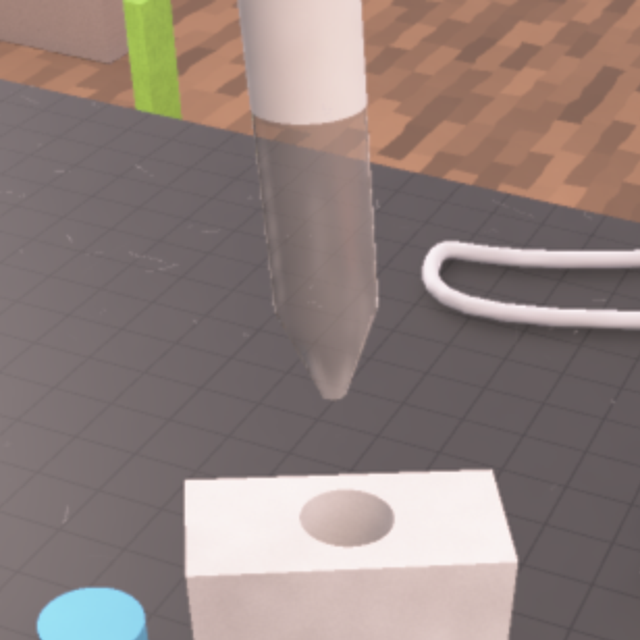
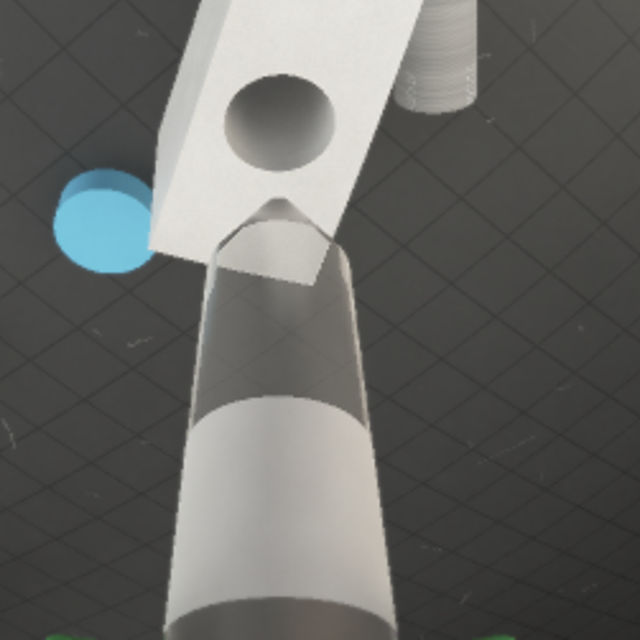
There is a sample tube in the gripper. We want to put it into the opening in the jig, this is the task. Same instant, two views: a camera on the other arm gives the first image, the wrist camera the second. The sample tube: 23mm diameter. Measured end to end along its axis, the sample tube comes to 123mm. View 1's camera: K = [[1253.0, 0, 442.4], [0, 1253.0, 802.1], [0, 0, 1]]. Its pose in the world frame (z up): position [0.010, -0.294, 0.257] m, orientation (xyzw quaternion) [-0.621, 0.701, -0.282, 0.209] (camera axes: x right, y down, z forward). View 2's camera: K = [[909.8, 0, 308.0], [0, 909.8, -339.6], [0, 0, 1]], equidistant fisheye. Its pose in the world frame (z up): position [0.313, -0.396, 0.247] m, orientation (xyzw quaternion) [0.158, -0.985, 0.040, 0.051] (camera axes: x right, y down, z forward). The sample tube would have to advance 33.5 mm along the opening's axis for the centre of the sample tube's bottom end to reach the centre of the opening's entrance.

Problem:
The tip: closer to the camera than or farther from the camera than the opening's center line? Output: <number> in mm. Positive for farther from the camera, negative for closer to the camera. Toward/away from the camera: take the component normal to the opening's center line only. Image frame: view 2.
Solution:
+1.6
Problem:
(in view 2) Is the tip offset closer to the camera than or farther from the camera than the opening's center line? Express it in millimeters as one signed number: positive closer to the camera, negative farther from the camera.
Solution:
-1.6
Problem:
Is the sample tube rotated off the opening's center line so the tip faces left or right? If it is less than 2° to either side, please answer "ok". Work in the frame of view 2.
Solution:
Right
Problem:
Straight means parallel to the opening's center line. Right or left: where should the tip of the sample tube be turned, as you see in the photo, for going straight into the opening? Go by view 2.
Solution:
left
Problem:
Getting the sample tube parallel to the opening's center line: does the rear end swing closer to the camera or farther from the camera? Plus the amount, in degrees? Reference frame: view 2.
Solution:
2° closer
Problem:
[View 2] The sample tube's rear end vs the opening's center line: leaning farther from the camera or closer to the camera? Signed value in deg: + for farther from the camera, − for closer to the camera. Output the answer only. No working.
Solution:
+2
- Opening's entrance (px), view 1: (347,517)
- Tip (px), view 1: (333,393)
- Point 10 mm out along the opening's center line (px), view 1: (347,484)
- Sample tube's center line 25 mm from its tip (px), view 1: (324,287)
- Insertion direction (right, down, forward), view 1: [-0.06, 0.66, 0.75]
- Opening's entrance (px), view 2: (279,124)
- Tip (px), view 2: (278,209)
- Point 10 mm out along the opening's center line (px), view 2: (284,144)
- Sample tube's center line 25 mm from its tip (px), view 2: (278,291)
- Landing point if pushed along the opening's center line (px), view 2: (265,133)
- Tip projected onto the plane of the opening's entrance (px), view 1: (335,512)
